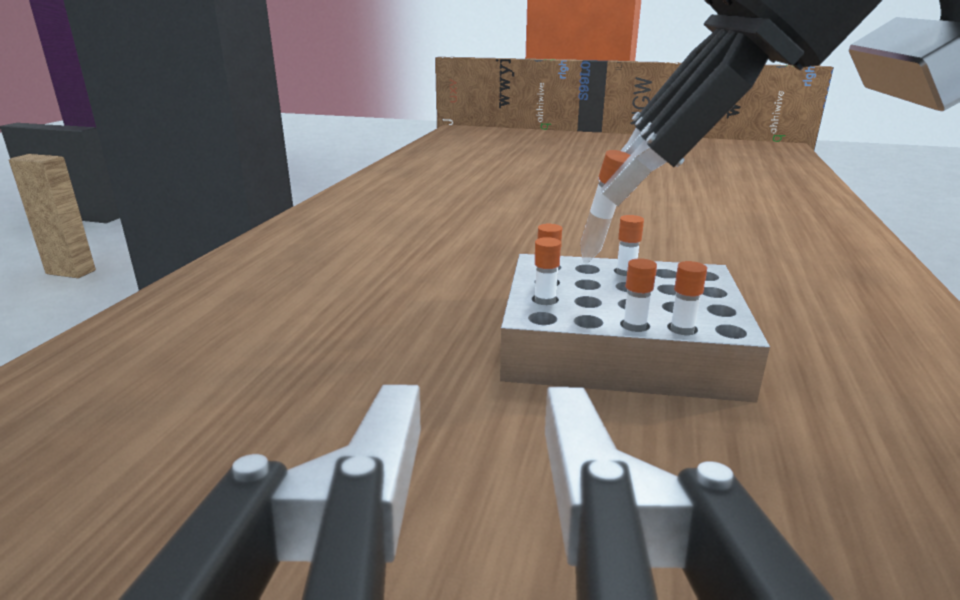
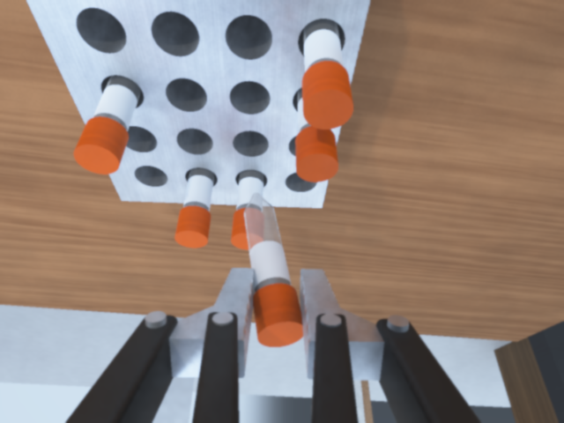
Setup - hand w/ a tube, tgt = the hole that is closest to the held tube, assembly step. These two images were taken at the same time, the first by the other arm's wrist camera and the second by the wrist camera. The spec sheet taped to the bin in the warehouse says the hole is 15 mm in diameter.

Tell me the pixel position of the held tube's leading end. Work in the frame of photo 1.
(585, 262)
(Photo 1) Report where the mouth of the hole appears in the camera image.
(588, 301)
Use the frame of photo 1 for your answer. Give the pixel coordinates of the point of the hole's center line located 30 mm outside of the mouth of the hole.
(592, 249)
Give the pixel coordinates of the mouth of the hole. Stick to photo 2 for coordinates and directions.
(250, 144)
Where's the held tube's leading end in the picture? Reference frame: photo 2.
(256, 195)
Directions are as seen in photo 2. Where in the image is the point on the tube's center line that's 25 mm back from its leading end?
(264, 243)
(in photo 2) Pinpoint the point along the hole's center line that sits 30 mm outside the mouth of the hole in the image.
(246, 201)
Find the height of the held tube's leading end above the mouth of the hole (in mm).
24.3
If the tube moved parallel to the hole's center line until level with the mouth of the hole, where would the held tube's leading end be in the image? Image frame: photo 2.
(258, 149)
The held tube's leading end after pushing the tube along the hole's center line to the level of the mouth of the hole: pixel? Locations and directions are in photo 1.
(582, 304)
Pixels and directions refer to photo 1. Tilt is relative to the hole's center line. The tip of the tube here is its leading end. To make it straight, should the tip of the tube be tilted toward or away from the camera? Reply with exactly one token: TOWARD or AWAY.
TOWARD
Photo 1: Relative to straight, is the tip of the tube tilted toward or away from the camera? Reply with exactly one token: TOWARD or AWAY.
AWAY
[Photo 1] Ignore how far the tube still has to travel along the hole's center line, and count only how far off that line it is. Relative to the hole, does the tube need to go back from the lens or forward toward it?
Back from the lens, 3.4 mm.
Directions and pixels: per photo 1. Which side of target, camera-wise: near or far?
Near.
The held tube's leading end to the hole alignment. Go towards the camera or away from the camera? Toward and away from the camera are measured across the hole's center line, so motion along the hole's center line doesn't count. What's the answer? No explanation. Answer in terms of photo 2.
towards
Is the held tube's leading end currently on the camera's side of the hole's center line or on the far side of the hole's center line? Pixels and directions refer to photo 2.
far side
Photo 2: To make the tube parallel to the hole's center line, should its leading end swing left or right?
right
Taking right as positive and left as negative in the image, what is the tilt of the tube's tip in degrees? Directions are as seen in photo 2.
-9°
